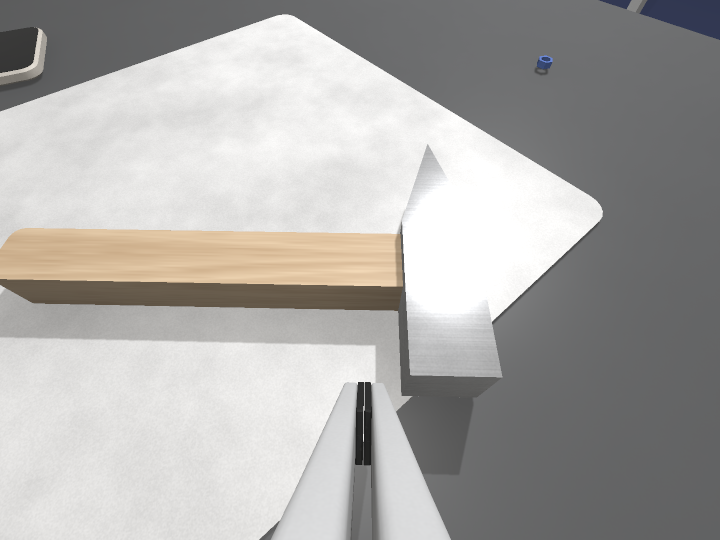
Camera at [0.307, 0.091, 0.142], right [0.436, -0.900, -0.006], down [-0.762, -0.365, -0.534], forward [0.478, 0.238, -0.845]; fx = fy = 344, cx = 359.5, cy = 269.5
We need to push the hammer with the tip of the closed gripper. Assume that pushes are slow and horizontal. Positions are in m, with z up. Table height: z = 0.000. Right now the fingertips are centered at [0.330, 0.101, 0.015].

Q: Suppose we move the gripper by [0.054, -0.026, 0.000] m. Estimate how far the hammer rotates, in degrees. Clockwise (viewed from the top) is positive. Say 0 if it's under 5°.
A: -38
